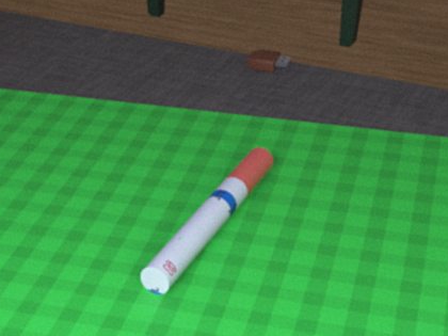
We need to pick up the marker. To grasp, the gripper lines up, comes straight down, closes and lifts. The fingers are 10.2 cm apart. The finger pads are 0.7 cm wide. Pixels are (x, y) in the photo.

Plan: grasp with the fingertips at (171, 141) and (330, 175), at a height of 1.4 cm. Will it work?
No.
